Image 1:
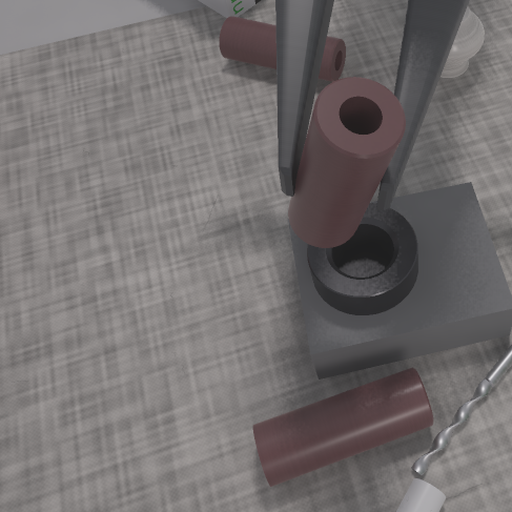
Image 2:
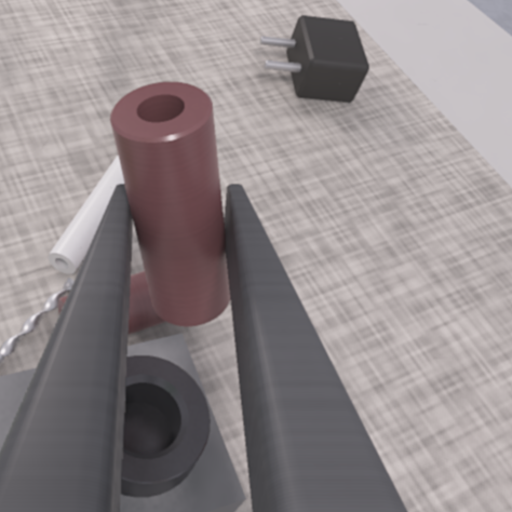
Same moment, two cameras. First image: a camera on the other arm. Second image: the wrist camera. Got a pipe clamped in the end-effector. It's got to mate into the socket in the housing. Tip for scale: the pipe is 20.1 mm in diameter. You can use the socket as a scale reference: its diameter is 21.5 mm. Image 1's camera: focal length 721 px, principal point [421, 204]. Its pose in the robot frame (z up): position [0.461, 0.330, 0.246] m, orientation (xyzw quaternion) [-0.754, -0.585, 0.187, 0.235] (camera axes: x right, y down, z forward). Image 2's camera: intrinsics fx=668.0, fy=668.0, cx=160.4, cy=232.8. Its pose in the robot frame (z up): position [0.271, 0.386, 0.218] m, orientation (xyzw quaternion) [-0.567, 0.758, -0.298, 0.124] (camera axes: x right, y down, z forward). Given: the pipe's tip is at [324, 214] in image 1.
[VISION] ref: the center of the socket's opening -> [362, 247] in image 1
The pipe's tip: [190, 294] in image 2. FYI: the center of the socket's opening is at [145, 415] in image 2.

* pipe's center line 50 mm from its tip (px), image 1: [356, 127]
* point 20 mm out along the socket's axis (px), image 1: [357, 214]
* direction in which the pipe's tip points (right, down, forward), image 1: [-0.26, 0.40, 0.88]
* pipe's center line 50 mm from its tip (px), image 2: [164, 131]
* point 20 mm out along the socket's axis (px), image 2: [155, 386]
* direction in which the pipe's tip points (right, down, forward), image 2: [0.14, 0.71, 0.69]
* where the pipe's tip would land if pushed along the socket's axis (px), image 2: [164, 367]
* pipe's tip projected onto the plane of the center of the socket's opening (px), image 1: [339, 285]
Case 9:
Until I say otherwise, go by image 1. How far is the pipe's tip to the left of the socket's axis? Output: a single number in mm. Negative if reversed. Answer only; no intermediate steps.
9.8
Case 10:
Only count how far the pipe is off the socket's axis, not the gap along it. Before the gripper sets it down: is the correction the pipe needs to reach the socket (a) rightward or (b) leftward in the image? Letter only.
a
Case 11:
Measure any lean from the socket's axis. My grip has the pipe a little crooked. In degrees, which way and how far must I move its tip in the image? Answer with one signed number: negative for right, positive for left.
-13°
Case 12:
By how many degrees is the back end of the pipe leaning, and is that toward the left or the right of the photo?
13°, toward the right.
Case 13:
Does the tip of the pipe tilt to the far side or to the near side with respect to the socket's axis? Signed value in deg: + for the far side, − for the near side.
14
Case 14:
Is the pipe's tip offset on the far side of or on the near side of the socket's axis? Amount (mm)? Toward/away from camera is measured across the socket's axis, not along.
near side, 13.0 mm
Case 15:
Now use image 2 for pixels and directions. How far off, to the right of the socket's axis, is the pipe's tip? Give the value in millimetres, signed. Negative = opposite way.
0.7
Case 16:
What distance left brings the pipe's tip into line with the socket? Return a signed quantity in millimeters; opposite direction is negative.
0.7
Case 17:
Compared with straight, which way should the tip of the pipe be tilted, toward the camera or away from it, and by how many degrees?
Away from the camera, 4°
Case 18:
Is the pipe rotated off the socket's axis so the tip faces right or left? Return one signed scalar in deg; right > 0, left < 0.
18
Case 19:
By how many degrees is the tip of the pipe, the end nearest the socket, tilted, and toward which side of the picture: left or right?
18° to the right
